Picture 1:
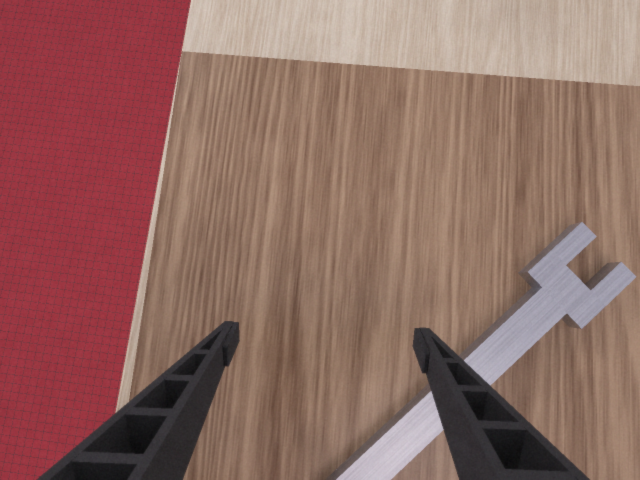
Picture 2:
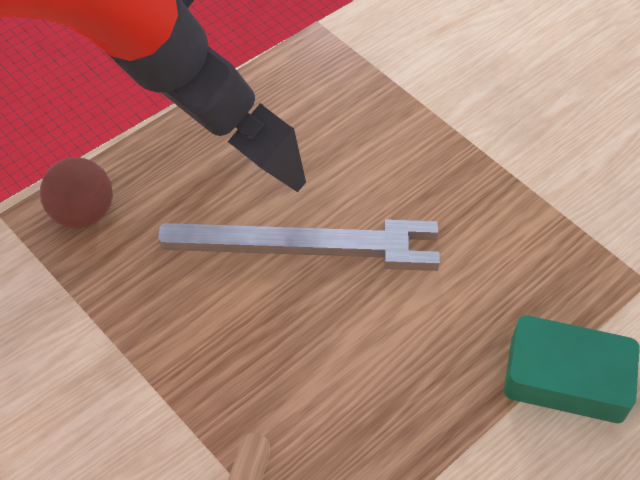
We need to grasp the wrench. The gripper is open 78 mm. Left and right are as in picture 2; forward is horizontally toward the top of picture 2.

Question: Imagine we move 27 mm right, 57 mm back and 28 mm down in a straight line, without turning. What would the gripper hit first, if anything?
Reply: The wrench
